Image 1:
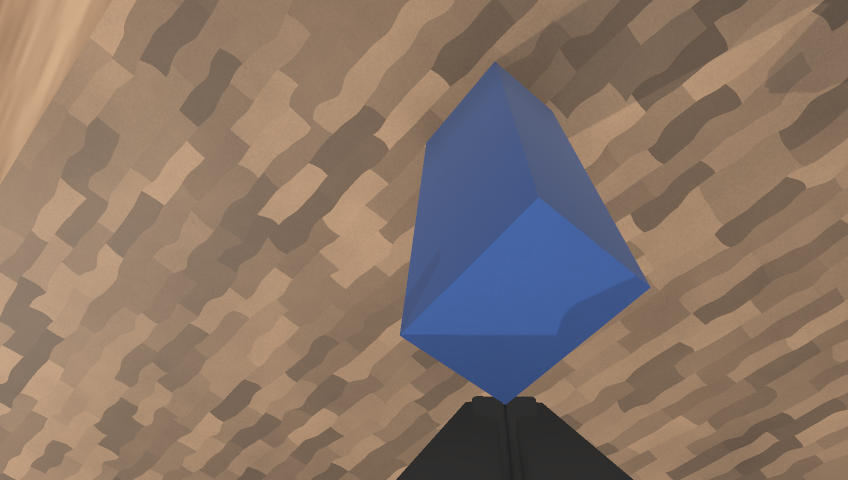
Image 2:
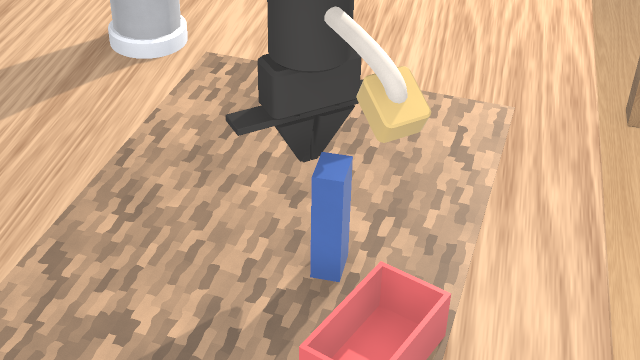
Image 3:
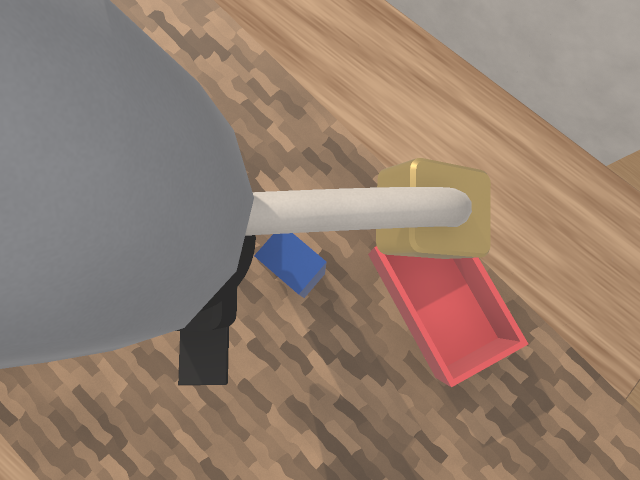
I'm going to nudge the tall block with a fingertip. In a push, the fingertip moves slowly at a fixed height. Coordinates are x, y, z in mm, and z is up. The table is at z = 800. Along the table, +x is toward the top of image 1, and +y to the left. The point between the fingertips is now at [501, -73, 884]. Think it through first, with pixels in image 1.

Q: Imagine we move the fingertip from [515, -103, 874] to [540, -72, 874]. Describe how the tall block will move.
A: Center of mass: [498, 189]
Path: [638, 337] to [508, 238]
The push is 74 mm up, and the edge of the base is 12 mm past the center of mass.
Tipping takes table friction over about 0.2, and most tables have more.
Answer: It starts to tip over.
